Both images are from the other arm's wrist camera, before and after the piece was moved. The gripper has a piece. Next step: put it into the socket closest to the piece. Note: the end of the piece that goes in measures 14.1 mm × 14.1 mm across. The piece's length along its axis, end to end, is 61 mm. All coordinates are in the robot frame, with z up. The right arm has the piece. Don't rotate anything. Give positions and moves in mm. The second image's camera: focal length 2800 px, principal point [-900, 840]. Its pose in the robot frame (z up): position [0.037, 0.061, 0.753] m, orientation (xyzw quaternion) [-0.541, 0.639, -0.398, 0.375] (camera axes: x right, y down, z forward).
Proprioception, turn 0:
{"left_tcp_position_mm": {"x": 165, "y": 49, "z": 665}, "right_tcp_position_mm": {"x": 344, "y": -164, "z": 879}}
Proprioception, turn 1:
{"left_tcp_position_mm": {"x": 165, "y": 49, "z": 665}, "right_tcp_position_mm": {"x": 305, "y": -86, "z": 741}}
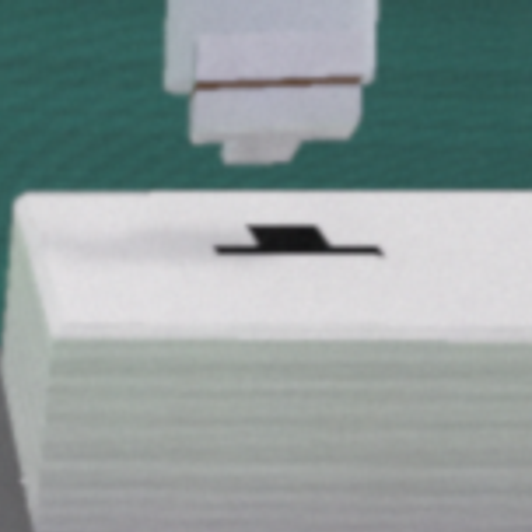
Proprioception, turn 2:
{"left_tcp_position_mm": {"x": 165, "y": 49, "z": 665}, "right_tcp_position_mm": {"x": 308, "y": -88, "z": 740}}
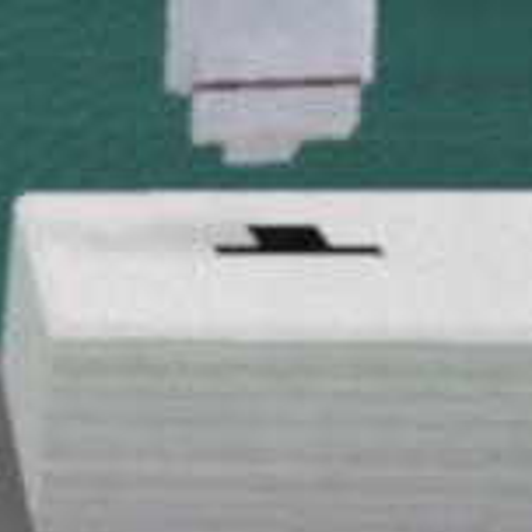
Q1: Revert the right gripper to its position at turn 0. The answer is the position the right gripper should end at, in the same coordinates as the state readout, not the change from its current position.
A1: {"x": 344, "y": -164, "z": 879}
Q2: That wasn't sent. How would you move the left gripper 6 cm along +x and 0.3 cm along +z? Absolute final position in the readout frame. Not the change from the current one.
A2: {"x": 225, "y": 49, "z": 668}
